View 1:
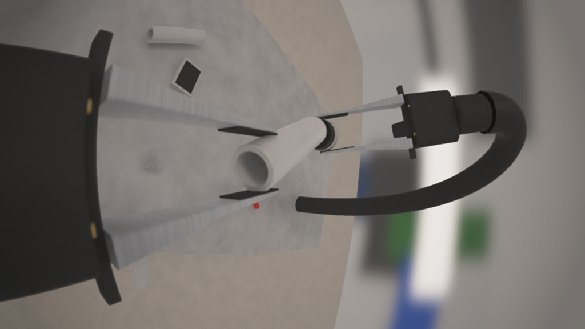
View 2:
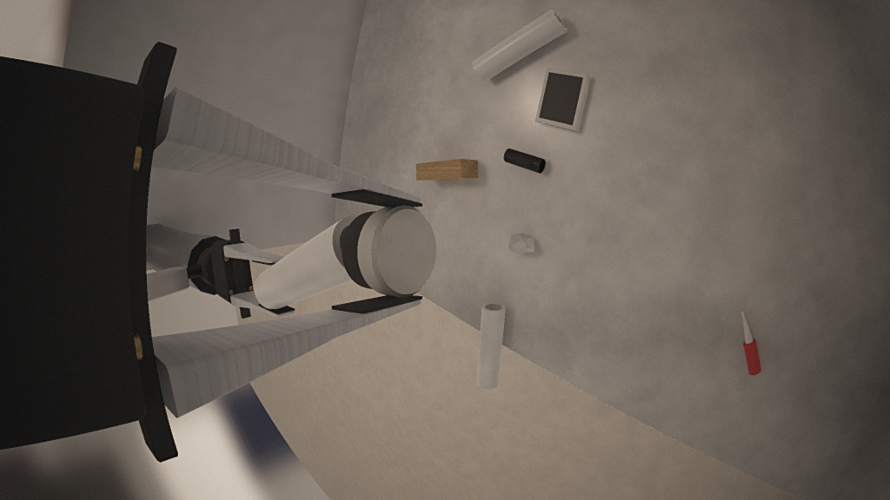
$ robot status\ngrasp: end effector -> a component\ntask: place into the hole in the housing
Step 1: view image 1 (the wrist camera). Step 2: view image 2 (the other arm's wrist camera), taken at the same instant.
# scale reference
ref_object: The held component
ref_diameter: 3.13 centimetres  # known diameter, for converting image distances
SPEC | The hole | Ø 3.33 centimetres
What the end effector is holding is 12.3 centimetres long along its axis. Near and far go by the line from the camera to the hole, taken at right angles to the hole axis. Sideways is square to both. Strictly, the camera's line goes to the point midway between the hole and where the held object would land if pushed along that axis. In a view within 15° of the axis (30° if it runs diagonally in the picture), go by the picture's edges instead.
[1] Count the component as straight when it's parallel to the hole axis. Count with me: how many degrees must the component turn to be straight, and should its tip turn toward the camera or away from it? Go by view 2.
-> 2 degrees, away from the camera.
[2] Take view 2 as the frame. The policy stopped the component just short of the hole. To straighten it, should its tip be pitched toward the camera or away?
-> Its tip should be pitched away from the camera.
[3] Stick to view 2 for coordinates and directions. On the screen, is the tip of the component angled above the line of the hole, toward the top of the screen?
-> Yes
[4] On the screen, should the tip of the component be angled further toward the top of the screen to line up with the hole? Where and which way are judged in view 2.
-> No
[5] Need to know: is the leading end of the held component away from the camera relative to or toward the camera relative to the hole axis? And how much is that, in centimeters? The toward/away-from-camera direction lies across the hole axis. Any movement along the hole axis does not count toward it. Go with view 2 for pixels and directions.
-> Away, 0.1 cm
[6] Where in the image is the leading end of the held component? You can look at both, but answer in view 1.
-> (312, 130)
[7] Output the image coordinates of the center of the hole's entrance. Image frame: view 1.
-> (317, 133)
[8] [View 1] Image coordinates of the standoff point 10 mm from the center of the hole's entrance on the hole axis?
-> (314, 132)
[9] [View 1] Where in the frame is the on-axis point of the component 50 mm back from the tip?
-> (295, 141)
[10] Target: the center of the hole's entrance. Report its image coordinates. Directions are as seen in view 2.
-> (372, 250)
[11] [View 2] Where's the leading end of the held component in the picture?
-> (358, 245)
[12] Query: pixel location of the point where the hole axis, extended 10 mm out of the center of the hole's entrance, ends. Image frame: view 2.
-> (359, 249)
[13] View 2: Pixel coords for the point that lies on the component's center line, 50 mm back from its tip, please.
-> (312, 268)
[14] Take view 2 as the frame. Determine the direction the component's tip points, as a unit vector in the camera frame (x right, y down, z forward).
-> [0.75, -0.27, -0.60]
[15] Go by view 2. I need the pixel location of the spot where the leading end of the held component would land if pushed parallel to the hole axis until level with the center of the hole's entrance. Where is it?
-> (374, 245)
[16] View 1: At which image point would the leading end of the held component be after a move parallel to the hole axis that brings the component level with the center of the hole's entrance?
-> (316, 131)
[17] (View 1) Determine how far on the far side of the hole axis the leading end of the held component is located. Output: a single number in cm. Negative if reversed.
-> 0.2
